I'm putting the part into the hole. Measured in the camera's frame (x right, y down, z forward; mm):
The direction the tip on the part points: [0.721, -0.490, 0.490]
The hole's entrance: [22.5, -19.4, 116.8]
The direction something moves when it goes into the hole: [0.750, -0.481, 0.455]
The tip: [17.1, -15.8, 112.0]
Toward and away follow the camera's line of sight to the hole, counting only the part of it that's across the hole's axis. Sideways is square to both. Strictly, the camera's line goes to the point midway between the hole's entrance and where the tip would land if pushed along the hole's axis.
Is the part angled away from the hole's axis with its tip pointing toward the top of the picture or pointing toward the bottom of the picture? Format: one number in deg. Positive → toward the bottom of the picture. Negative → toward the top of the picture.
-1

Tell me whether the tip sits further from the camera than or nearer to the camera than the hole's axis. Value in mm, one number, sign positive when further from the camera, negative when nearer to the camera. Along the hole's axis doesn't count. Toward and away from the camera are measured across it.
-1

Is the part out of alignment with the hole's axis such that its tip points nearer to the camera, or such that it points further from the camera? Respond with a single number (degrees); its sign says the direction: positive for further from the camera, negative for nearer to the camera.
2
